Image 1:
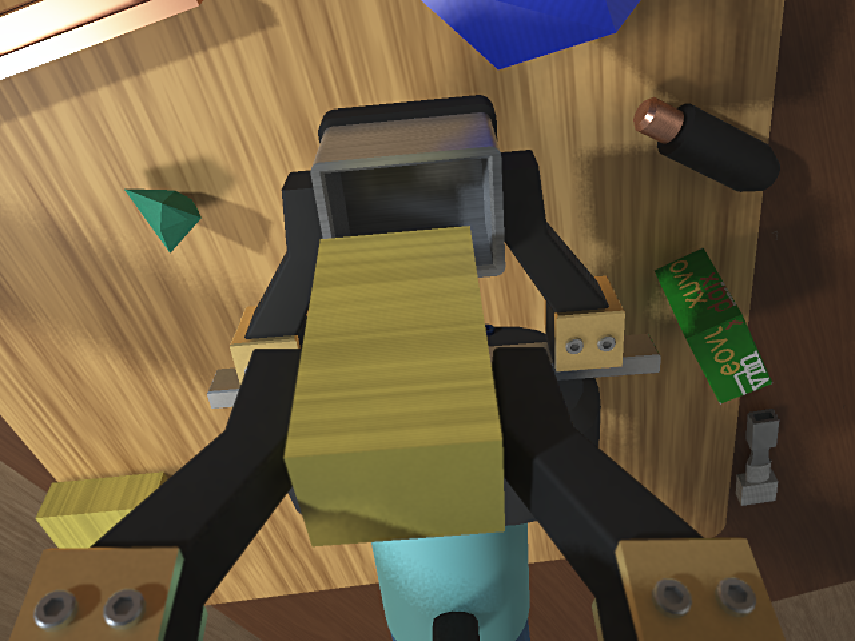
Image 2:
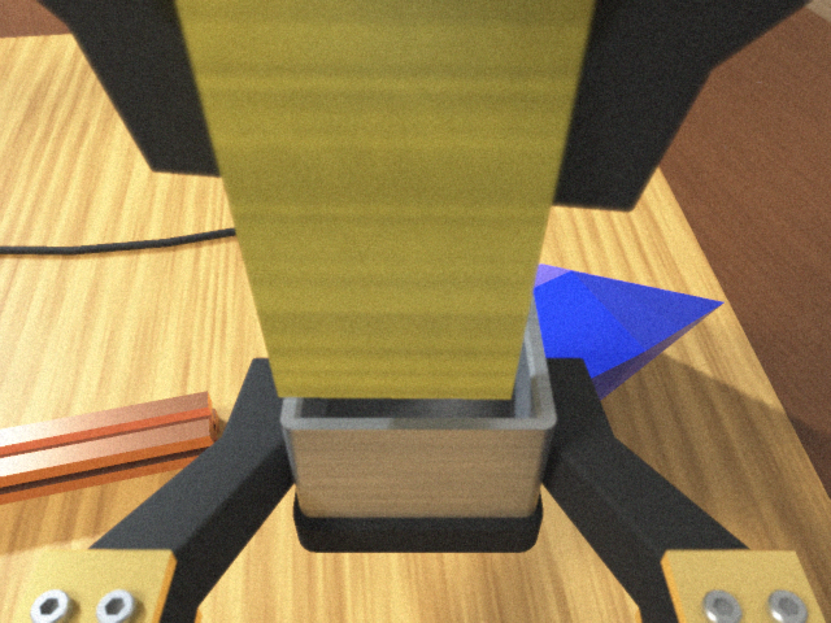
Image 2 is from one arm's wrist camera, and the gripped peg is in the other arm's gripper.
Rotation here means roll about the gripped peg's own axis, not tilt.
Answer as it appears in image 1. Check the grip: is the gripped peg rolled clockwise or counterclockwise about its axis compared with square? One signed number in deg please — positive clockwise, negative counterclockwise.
-6
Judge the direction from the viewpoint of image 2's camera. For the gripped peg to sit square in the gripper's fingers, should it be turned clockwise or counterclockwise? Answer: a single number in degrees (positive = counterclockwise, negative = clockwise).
-6
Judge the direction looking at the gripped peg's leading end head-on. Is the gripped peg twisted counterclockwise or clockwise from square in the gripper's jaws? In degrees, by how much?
6° clockwise
